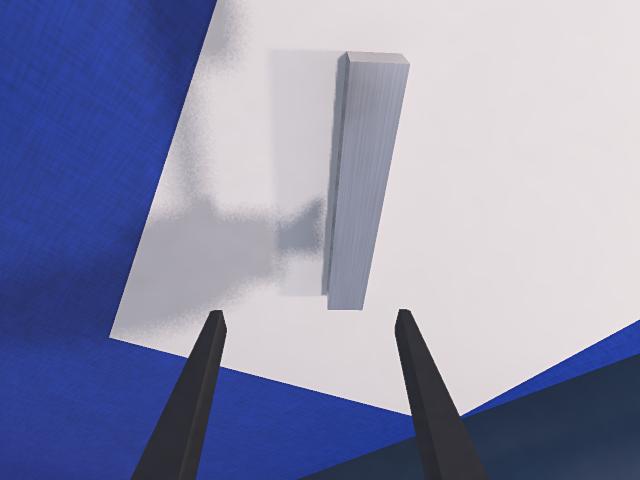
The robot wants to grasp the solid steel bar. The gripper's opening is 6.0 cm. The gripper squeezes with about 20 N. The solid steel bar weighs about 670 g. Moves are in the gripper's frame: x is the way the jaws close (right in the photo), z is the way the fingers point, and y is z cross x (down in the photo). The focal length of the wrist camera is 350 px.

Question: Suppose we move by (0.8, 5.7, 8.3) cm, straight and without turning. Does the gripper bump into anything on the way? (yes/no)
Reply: no

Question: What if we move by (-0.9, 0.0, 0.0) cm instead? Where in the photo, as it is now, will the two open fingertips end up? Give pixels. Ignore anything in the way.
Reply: (198, 319) and (371, 318)

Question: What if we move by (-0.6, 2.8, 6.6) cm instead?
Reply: (245, 251) and (355, 251)

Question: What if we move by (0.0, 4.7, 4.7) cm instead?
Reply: (255, 300) and (366, 299)

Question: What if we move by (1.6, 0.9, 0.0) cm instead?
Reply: (272, 333) and (436, 332)
